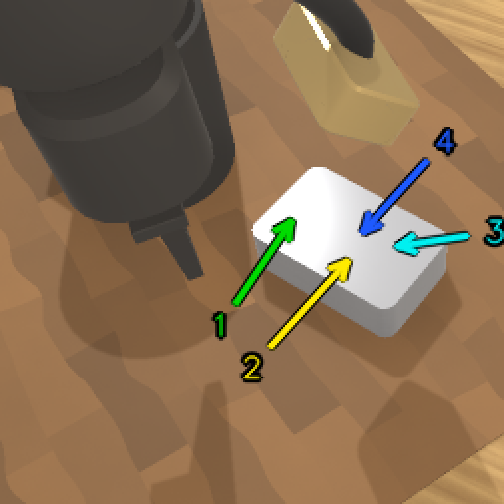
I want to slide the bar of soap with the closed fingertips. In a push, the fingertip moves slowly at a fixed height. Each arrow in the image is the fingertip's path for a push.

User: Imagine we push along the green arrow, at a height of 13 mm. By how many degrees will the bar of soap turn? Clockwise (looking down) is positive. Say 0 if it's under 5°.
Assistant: 27
